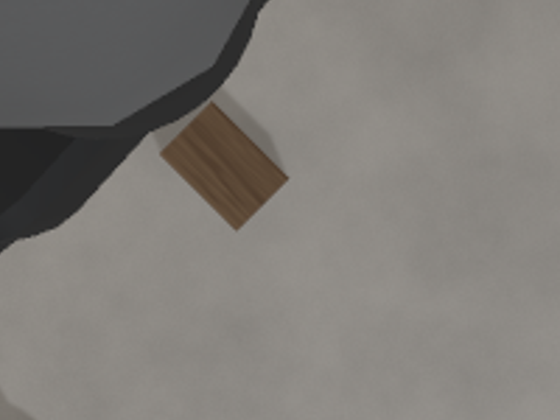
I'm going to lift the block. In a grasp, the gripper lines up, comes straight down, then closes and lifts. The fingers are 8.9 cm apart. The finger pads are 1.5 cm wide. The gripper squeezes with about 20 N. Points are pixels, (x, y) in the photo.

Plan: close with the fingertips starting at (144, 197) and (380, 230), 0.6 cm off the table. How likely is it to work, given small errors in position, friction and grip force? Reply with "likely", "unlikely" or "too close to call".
unlikely
